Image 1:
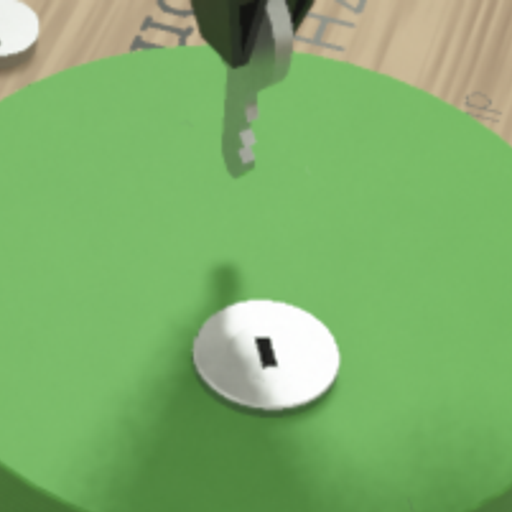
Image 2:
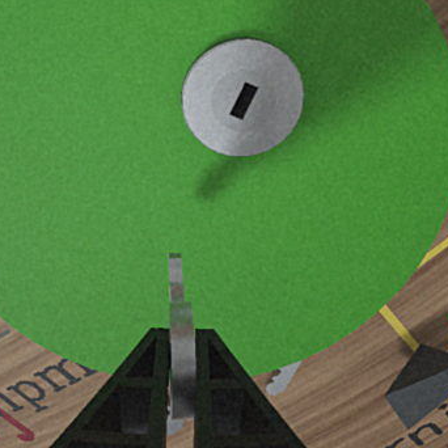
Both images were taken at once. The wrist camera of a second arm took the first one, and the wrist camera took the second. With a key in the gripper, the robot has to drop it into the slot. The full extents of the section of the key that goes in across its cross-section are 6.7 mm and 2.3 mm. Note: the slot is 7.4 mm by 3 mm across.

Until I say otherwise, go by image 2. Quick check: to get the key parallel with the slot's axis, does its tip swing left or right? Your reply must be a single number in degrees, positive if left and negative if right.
-2
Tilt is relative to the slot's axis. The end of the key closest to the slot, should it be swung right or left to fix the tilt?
It should be swung right.
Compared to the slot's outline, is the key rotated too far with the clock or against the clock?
against
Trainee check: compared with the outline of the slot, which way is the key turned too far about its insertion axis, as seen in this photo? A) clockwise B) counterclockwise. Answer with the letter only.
B
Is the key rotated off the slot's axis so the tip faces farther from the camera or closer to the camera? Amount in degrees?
Closer, 1°
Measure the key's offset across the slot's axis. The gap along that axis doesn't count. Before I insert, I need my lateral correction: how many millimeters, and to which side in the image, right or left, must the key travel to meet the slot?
17.0 mm, right
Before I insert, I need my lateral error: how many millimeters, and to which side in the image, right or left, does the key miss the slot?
17.0 mm, left
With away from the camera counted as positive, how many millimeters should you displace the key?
-27.8 mm
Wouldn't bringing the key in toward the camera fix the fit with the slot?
Yes
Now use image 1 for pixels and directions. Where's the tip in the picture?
[236, 173]
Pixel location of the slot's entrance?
[266, 352]
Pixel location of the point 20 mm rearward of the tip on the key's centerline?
[245, 73]
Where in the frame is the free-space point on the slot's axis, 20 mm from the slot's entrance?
[282, 259]
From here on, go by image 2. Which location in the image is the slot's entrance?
[243, 101]
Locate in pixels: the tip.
[174, 257]
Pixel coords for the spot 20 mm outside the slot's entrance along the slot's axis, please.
[257, 141]
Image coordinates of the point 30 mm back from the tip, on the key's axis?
[181, 365]
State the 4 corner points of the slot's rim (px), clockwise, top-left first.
[245, 81], [258, 87], [242, 120], [228, 114]
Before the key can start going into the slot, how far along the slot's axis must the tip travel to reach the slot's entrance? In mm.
9.4 mm
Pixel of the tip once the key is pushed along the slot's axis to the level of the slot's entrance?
[174, 232]
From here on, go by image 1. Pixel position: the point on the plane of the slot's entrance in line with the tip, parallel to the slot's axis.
[230, 216]
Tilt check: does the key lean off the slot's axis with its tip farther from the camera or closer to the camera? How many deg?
Farther, 1°
